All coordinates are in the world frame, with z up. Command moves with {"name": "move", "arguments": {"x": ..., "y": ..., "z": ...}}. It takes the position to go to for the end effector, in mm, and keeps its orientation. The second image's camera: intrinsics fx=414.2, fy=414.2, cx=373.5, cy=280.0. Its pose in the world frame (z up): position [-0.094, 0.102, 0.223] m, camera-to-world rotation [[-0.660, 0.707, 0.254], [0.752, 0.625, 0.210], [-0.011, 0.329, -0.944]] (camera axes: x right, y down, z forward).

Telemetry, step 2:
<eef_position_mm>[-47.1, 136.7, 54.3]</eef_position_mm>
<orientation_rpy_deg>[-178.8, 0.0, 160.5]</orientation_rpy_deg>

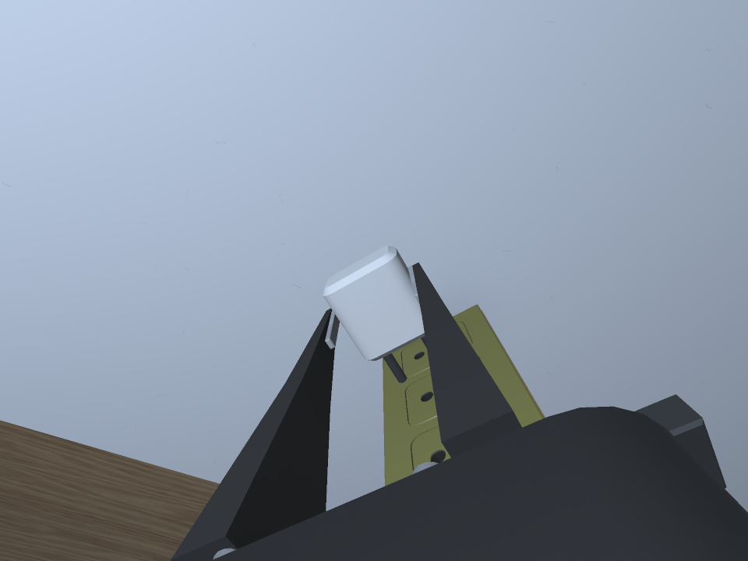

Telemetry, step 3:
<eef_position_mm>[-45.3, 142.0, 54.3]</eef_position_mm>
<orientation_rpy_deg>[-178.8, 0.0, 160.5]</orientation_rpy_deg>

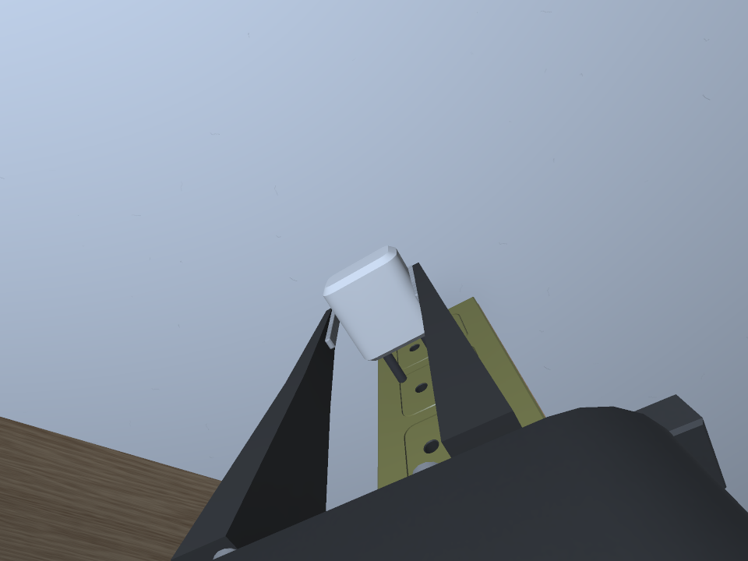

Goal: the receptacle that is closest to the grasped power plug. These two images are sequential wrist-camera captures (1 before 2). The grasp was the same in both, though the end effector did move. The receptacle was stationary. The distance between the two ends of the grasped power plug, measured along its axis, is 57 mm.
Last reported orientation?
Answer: [-178.8, 0.0, 160.5]
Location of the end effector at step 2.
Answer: [-47.1, 136.7, 54.3]
